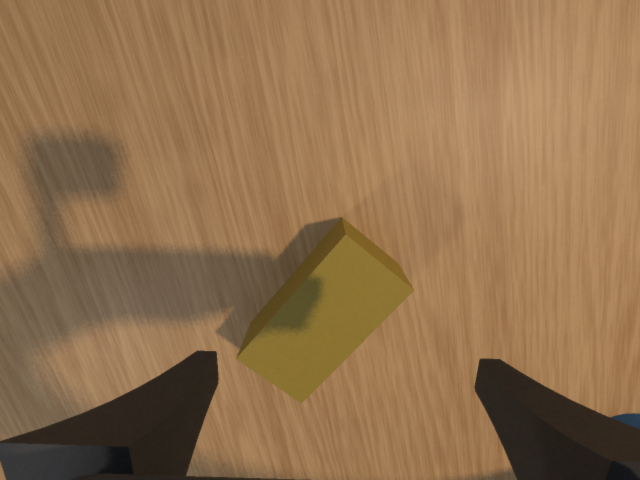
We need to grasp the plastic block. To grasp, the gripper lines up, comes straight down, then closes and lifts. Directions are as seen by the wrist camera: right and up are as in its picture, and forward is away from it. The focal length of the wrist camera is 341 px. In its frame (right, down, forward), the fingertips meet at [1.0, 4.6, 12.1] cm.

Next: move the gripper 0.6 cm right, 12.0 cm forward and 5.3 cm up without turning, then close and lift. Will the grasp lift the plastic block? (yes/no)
no

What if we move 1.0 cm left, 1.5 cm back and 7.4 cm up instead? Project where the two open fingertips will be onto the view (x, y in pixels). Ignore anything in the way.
[171, 145] and [468, 152]

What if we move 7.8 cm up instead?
[217, 146] and [476, 152]

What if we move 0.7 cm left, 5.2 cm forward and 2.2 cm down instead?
[234, 372] and [415, 377]

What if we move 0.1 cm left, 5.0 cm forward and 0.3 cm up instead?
[246, 322] and [429, 327]

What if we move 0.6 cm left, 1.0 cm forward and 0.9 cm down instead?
[209, 380] and [447, 386]

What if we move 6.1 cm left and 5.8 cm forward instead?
[134, 325] and [309, 330]

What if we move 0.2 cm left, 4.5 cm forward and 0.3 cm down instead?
[240, 338] and [429, 344]

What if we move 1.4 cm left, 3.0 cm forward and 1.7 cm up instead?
[207, 303] and [414, 308]
